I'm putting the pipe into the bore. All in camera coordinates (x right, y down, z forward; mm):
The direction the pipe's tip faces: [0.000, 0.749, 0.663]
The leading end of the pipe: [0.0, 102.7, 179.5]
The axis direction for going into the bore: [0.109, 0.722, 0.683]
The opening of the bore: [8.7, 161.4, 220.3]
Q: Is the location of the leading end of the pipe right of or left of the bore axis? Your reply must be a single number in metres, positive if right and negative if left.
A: -0.0010

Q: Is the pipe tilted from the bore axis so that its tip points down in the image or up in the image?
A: Down

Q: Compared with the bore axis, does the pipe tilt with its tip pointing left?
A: Yes

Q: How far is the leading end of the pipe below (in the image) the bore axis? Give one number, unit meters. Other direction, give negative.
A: -0.0108
